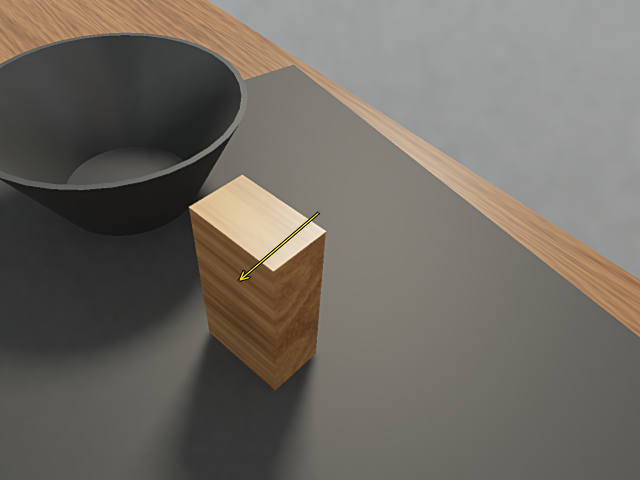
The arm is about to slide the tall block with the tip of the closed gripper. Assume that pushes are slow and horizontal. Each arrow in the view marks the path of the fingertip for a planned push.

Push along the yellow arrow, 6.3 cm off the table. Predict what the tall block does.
It starts to tip over.
